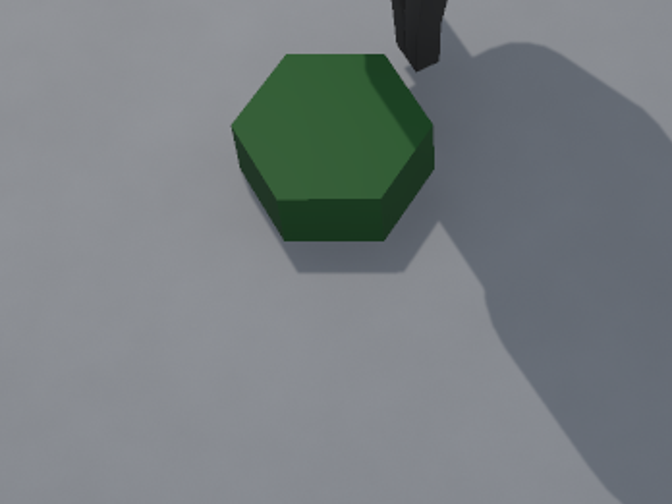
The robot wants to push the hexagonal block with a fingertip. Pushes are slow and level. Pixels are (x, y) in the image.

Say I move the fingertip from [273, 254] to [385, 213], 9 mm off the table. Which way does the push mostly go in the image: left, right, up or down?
right

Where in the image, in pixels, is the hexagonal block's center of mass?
[334, 147]

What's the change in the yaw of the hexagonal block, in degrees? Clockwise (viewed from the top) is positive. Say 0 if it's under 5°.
-39
